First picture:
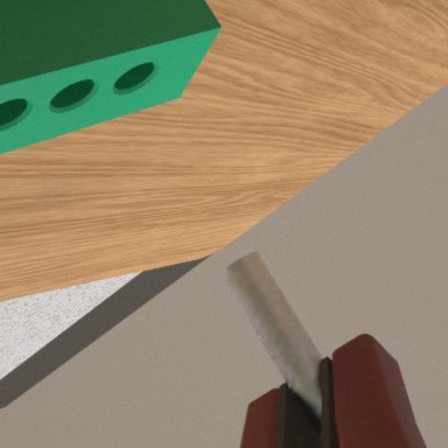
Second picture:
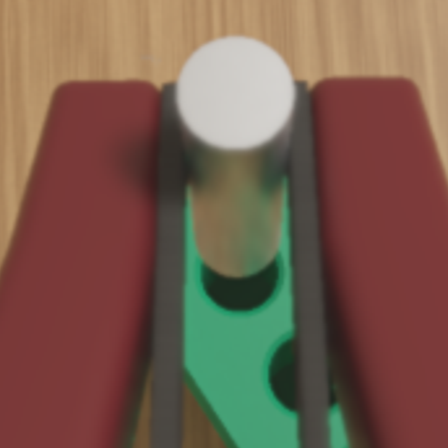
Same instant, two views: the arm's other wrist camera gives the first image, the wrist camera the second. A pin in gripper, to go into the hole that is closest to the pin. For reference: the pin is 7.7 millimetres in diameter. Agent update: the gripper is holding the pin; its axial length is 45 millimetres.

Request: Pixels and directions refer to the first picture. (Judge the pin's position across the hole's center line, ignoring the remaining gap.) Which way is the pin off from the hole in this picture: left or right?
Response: left

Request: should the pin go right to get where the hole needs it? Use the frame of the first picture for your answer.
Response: yes

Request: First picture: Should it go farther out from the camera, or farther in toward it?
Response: Farther out from the camera, 3.7 mm.

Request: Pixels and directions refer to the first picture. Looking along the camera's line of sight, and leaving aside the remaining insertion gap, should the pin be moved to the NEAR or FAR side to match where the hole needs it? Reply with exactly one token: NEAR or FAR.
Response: FAR

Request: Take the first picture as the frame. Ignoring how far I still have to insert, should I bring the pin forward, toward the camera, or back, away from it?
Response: I should bring it back.
